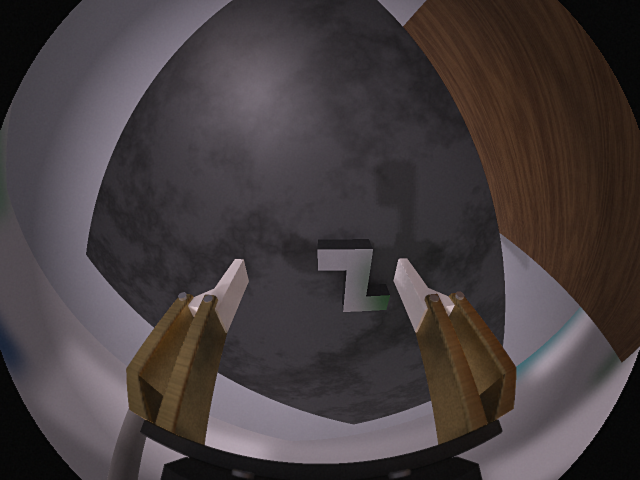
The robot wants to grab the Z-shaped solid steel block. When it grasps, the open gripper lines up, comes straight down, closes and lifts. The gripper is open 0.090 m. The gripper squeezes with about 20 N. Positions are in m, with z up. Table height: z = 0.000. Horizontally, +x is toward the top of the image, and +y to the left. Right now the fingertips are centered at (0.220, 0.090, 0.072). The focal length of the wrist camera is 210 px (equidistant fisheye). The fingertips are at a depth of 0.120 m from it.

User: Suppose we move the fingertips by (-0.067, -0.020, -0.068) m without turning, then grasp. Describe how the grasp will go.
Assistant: A finger hits the Z-shaped solid steel block on the way in.

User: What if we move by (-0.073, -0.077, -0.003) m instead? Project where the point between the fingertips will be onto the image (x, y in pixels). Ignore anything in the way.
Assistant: (410, 334)

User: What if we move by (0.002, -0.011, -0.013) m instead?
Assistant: (338, 256)
